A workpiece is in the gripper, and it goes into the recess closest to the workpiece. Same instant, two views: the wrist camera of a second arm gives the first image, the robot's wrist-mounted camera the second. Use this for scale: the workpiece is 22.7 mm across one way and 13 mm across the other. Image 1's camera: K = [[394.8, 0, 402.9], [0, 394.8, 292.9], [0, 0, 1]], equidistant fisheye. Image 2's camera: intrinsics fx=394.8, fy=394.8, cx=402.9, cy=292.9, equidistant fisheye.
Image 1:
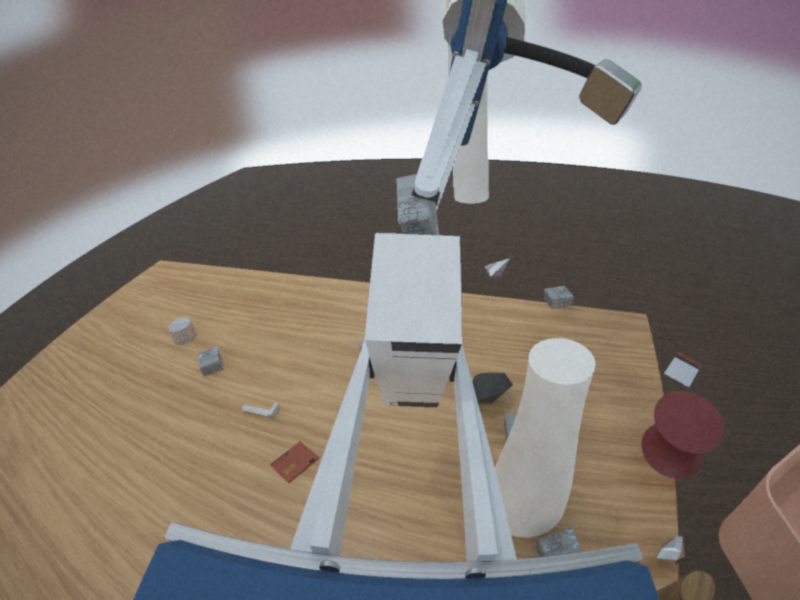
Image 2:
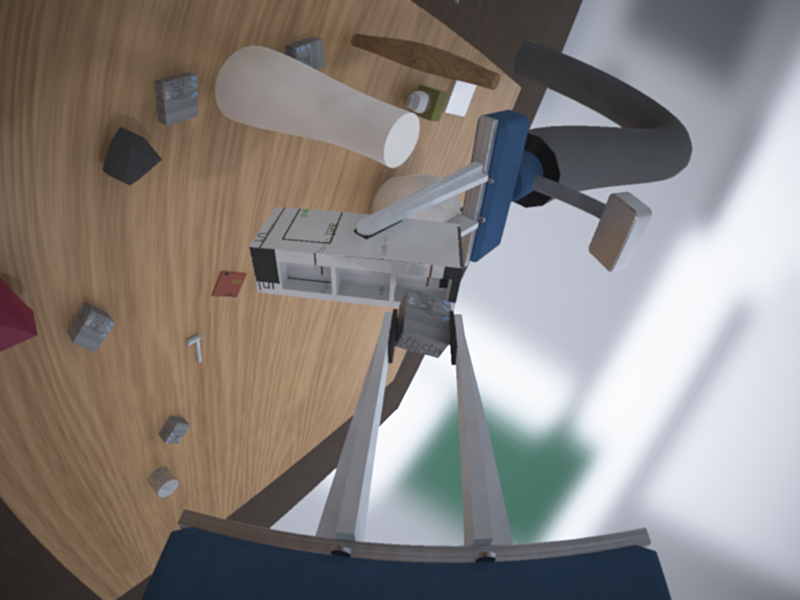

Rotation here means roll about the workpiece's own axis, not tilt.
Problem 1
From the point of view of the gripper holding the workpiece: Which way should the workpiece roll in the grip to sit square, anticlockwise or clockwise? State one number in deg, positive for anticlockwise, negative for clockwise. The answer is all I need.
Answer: 21
